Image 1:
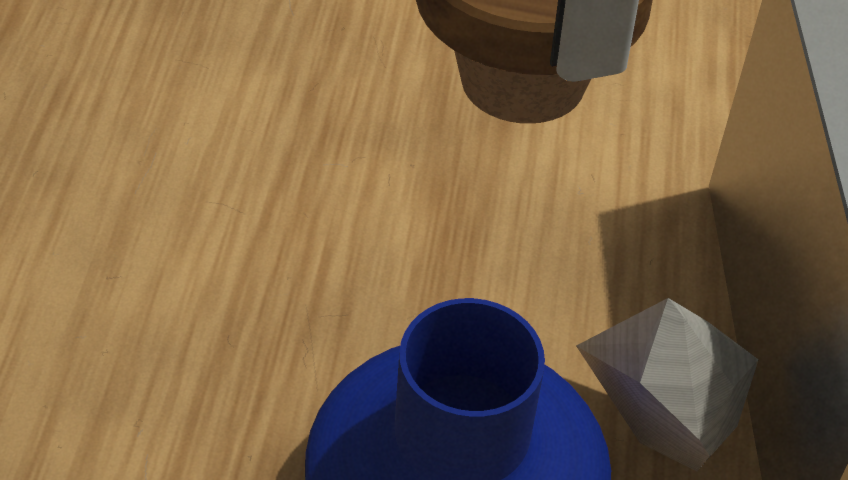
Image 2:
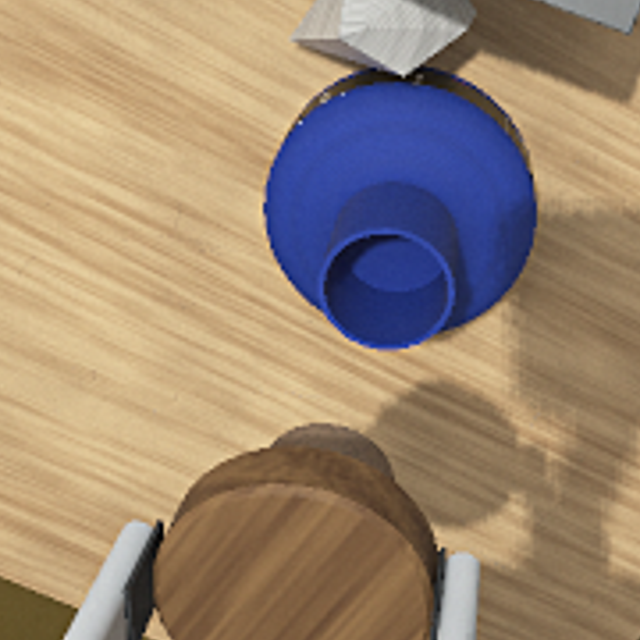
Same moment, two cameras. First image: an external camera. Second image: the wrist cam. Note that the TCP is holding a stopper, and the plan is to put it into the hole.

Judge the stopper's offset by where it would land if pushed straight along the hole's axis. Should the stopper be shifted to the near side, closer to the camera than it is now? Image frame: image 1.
Yes
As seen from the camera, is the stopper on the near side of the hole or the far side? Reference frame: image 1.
far
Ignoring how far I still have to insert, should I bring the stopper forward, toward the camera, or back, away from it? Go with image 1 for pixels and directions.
I should bring it forward.
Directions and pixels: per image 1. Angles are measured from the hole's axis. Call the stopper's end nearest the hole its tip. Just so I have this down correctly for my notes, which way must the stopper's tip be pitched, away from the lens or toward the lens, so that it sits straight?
Away
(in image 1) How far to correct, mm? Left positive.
2.7 mm
